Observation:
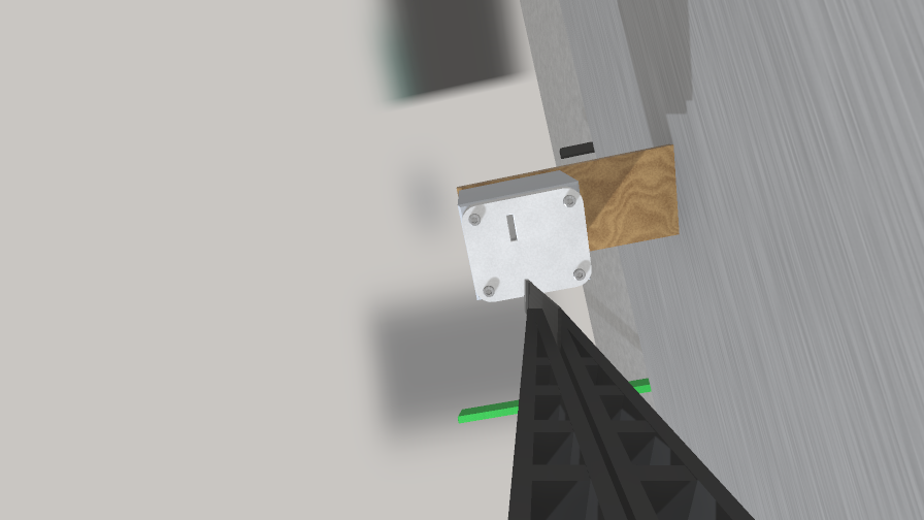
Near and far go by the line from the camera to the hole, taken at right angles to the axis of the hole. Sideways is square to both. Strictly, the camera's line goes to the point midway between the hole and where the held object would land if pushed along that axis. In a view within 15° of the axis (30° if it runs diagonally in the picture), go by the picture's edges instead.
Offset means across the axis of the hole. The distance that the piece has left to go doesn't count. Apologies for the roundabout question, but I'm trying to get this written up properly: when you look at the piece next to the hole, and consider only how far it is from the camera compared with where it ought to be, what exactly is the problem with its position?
It's too far from the camera
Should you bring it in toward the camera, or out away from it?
In toward the camera
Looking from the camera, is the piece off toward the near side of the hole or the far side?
Far side
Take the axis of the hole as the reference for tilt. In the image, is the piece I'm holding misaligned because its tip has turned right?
No
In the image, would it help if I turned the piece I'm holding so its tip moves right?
Yes
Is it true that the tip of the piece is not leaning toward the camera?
Yes
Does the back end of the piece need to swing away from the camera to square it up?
Yes
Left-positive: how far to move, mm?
-3.6 mm
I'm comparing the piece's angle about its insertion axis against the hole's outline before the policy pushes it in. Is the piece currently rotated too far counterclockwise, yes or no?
No.
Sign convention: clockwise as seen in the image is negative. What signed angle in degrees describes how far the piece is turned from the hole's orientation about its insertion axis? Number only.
-12
